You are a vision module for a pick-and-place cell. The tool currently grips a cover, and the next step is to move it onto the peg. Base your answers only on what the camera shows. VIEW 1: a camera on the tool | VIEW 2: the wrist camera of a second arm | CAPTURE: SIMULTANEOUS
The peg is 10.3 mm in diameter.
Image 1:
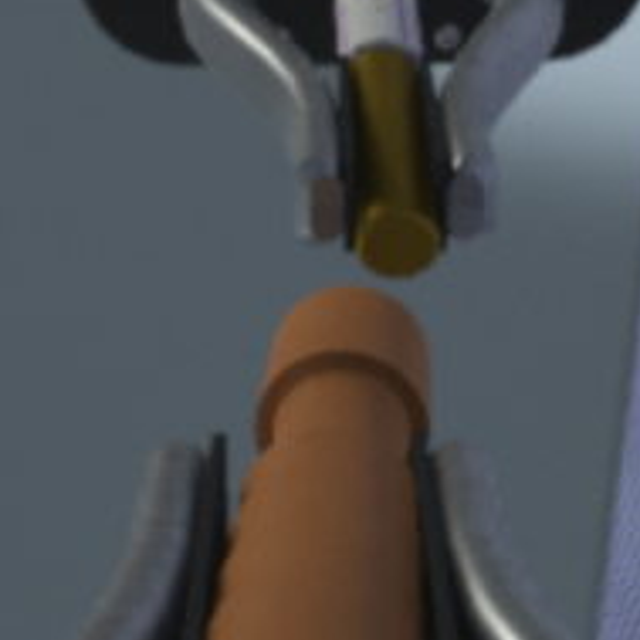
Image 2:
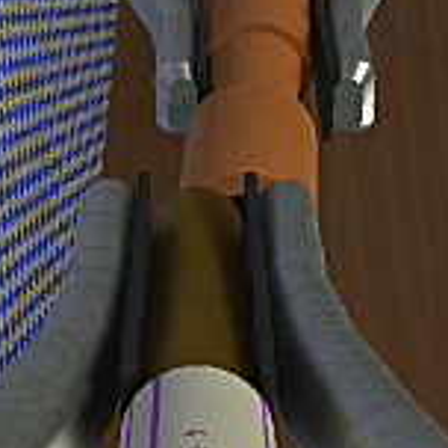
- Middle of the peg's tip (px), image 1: [398, 248]
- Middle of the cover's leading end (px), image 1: [351, 358]
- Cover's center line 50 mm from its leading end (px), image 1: [320, 597]
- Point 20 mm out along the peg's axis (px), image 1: [408, 356]
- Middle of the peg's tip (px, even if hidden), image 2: [197, 226]
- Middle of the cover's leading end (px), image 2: [245, 229]
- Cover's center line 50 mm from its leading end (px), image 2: [259, 24]
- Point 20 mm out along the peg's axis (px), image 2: [197, 166]
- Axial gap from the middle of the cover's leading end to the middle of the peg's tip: 13.3 mm
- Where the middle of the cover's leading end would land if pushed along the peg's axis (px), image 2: [250, 275]
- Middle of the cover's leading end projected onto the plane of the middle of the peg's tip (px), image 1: [348, 287]

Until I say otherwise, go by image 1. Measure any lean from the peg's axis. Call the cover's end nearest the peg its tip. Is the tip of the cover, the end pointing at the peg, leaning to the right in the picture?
Yes

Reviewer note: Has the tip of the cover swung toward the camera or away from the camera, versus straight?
The tip has swung 17° away from the camera.

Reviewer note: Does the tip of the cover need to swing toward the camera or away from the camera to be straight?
The tip needs to swing 17° toward the camera.

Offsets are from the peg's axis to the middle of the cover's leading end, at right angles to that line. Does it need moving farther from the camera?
No.

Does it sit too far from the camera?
Yes.

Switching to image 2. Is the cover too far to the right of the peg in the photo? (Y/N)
Y

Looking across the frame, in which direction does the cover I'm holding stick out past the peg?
To the right.
